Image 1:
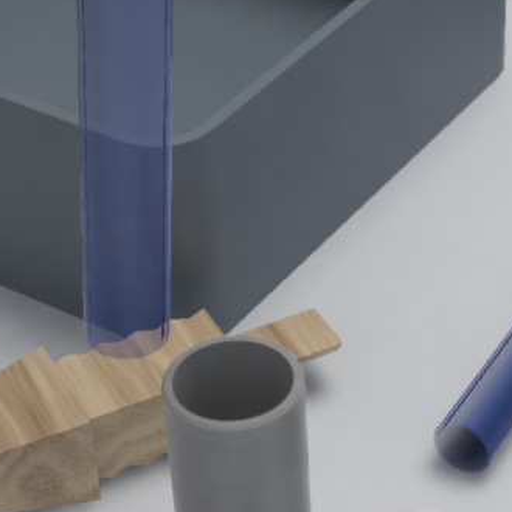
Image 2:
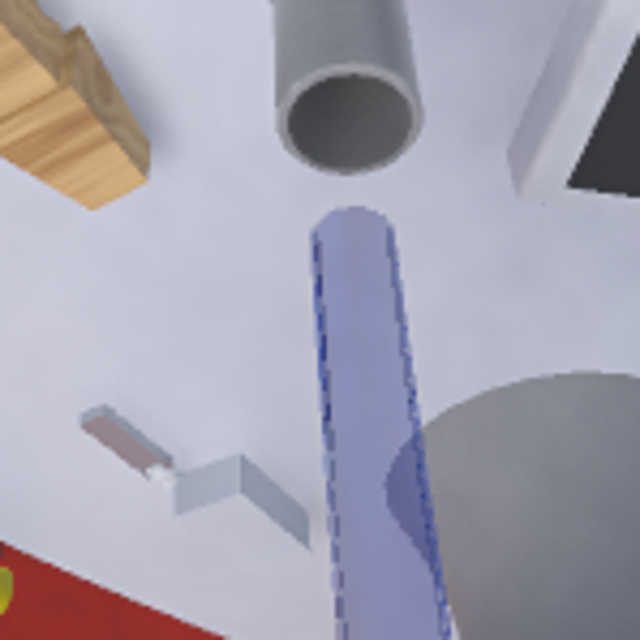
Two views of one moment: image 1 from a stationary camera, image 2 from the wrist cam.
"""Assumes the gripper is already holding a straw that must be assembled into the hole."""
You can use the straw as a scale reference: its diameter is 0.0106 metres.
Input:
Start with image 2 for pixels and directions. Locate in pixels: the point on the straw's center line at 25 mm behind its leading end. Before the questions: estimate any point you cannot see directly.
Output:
(366,381)

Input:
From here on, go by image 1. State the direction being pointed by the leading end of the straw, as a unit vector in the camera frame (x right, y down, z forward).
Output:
[-0.09, 0.80, 0.60]

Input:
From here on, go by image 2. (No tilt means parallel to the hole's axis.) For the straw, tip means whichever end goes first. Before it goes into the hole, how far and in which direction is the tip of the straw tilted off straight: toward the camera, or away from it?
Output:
5° away from the camera

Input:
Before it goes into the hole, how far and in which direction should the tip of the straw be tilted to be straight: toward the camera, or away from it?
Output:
5° toward the camera

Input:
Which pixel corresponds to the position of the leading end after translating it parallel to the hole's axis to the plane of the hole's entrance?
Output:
(348,199)

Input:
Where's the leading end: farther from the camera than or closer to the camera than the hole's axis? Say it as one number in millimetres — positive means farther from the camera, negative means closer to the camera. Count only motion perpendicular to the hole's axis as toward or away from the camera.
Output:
13

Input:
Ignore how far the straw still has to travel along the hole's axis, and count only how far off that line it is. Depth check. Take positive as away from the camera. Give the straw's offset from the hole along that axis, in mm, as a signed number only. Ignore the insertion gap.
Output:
+13

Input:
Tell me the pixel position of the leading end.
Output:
(352,239)

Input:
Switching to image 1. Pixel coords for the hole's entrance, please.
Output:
(233,379)

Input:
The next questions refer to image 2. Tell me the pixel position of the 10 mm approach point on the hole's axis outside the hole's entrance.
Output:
(355,177)

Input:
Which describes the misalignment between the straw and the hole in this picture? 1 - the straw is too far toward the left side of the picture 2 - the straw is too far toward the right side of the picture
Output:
1

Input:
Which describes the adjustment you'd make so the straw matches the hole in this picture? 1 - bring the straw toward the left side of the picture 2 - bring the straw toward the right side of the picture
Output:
2

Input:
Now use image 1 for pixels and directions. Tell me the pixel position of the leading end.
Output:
(126,331)

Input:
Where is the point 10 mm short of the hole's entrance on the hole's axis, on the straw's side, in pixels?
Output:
(228,319)

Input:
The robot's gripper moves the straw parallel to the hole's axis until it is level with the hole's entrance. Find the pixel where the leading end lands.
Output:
(132,375)

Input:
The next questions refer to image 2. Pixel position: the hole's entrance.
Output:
(350,123)
